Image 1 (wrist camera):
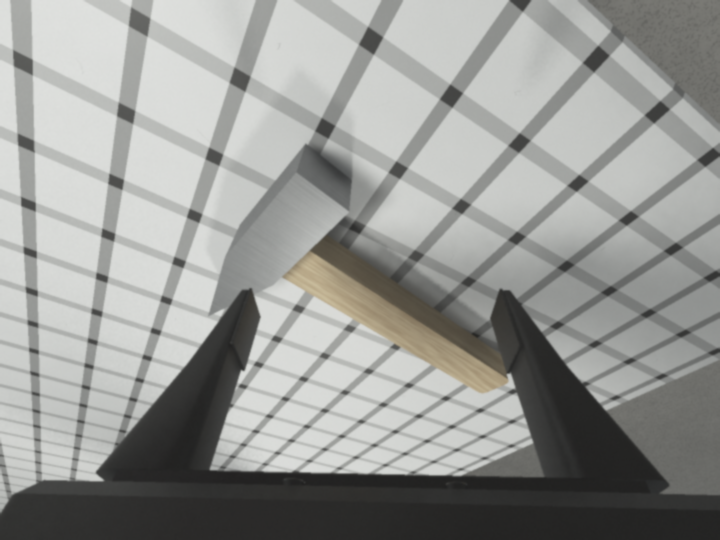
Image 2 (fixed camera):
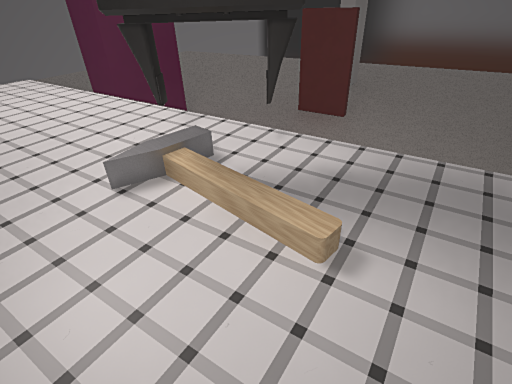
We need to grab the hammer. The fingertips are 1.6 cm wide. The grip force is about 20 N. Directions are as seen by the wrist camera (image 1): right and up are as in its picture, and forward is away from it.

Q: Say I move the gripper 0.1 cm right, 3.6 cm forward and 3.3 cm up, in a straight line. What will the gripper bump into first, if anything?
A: The hammer

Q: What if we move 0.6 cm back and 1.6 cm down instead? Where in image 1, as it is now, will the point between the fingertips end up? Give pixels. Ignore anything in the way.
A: [374, 349]

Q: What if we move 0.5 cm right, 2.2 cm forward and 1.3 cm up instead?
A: [382, 269]

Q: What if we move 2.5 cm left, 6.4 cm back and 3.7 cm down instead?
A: [267, 510]

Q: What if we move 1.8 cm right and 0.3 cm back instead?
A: [424, 304]
